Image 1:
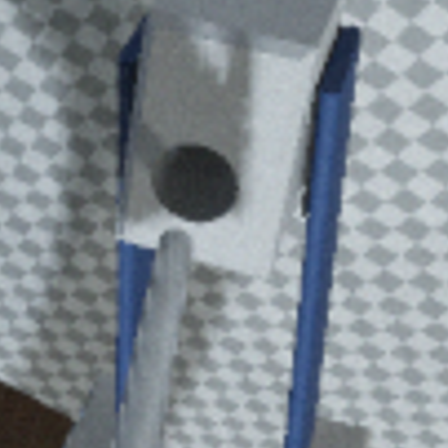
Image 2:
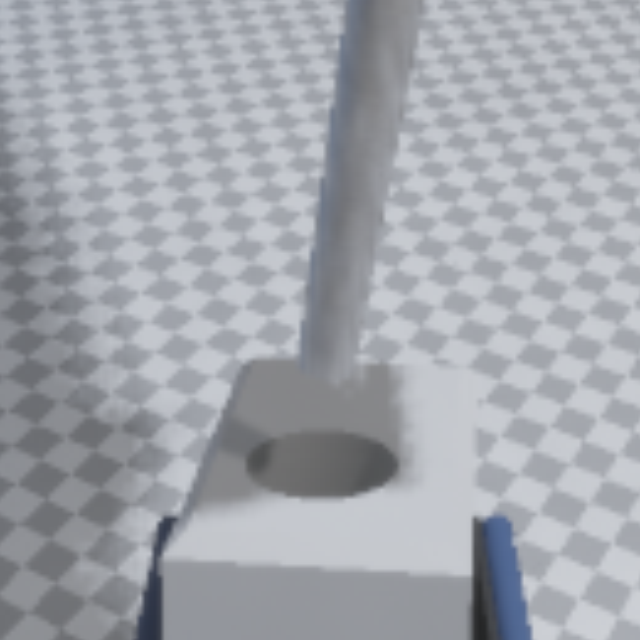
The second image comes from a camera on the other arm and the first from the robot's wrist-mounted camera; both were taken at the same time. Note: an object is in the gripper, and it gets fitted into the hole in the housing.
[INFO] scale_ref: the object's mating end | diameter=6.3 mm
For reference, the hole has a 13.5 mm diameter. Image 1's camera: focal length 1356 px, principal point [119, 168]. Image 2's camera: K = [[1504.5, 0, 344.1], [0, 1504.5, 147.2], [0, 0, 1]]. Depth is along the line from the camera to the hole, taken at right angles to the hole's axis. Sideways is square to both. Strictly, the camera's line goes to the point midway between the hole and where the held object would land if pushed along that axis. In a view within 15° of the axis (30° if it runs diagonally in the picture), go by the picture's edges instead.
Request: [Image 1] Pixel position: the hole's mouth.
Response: [194, 183]

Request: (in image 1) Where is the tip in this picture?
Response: [176, 241]

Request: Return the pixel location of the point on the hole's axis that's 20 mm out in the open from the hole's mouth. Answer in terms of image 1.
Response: [158, 251]

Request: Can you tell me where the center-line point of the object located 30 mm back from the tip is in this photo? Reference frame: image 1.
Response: [146, 395]

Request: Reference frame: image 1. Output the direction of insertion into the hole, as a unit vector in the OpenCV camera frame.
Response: [0.29, -0.46, 0.84]

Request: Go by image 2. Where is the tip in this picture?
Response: [325, 364]

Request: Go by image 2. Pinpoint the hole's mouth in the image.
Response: [321, 463]

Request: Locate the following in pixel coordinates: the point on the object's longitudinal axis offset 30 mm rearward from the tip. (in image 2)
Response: [380, 30]

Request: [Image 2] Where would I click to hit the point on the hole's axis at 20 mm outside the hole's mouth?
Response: [323, 248]

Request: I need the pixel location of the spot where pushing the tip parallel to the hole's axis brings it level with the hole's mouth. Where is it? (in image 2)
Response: [325, 482]

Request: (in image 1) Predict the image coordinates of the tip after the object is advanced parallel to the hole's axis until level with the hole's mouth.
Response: [194, 205]

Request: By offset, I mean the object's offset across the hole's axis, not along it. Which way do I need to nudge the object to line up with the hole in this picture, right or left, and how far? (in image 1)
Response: Left, 1.6 mm

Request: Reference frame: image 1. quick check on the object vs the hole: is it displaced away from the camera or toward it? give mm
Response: away from the camera, 3.3 mm

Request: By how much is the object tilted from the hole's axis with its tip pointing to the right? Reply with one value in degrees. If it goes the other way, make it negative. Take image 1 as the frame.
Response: -10

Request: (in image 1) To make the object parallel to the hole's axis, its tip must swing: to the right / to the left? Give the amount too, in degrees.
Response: Right, 10 degrees

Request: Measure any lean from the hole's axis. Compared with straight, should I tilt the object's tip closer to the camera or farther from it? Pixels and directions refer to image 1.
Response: Farther from the camera.

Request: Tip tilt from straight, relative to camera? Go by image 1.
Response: 6° toward the camera.
